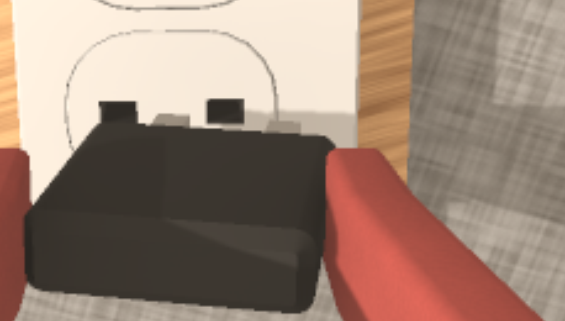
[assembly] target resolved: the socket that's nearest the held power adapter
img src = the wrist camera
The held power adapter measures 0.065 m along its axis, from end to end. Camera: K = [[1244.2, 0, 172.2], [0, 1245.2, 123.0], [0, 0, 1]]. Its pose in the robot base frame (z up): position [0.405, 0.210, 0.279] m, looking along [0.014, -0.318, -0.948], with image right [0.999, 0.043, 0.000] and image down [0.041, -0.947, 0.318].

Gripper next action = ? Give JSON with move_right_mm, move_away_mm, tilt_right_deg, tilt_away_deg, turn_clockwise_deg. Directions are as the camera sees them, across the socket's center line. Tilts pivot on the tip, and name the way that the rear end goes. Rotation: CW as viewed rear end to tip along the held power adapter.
{"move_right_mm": -11.4, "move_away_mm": 1.1, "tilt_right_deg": 11, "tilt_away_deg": 0, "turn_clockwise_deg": -1}

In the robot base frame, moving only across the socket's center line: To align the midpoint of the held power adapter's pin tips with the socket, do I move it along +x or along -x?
-x

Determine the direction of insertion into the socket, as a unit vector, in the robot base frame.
[0.00, 0.00, -1.00]

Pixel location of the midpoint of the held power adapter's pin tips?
(229,126)

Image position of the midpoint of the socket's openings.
(171,113)

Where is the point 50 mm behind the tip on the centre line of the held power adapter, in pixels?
(181,227)

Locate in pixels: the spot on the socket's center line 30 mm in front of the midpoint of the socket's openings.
(171,163)

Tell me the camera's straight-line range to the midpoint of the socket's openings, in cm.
25.8 cm

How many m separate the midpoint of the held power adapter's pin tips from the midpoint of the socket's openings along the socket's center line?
0.014 m

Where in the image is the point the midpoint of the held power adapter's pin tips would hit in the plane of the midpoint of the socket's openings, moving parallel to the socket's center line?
(226,104)

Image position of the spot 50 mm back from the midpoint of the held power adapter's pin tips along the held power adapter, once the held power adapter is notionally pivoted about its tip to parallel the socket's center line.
(242,228)
